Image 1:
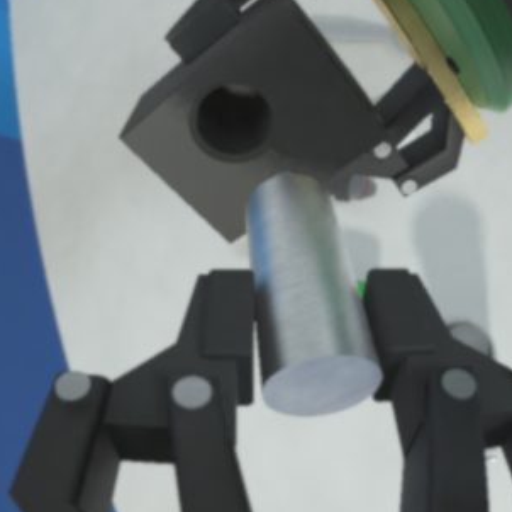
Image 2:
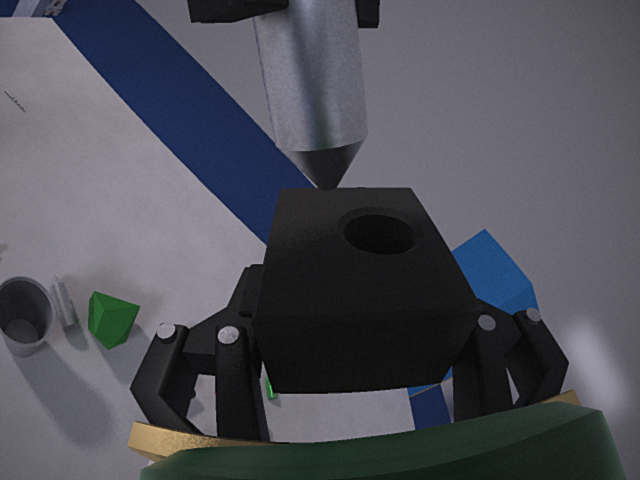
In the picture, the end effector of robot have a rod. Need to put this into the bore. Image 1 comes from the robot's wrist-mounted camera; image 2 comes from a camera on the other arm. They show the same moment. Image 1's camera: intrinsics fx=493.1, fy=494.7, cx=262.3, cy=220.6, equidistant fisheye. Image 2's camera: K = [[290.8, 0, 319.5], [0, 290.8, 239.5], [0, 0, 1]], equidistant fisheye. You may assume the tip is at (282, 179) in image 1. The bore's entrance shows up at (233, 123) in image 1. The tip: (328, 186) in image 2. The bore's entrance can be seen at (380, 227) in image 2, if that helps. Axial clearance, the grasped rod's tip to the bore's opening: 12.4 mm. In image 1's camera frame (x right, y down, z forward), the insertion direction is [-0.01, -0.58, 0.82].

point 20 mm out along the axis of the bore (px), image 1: (229, 165)
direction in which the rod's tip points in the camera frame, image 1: [-0.08, -0.65, 0.76]
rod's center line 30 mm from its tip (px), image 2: (307, 34)
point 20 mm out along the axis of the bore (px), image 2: (389, 146)
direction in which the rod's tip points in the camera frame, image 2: [0.13, 0.81, 0.57]
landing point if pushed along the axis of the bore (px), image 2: (328, 236)
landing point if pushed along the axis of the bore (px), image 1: (280, 152)

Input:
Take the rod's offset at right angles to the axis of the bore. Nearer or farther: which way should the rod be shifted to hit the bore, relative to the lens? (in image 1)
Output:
Nearer

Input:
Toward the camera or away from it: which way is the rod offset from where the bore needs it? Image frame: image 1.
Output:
Away

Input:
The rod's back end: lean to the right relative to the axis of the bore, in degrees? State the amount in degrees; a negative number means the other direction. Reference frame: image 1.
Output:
+4

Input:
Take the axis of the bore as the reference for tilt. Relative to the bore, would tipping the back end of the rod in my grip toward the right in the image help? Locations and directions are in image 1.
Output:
No

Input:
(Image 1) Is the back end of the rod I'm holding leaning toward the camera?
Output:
No.

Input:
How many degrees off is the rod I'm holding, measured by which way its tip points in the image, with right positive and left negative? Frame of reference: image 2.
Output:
7°
